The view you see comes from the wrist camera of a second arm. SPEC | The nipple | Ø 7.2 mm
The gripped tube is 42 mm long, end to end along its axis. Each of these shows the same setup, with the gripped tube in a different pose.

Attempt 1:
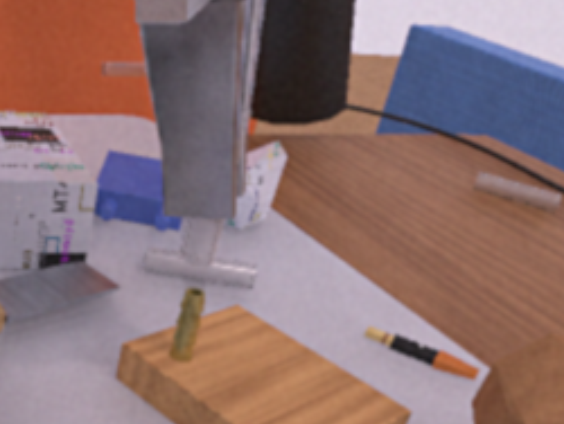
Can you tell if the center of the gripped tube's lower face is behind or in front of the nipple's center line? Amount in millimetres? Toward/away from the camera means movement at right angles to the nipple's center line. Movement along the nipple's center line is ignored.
behind, 1 mm

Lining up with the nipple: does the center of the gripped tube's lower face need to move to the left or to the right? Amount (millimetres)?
right, 2 mm
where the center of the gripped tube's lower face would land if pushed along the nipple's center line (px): (189, 289)
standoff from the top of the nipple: 9 mm

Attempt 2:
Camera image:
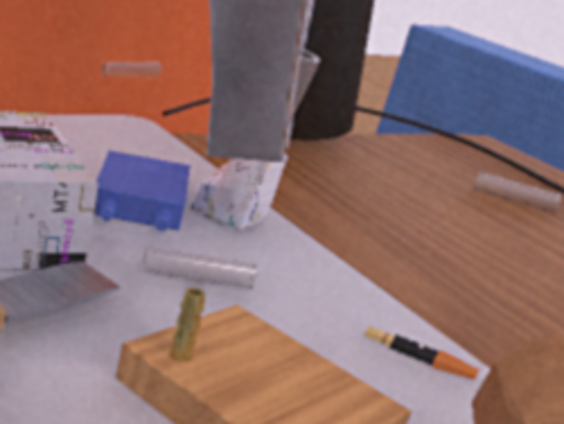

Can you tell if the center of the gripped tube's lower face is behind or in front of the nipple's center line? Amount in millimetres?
0 mm

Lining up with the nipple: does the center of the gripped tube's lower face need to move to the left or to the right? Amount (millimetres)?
left, 3 mm
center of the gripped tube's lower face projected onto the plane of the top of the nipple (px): (206, 294)
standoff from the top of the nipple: 28 mm
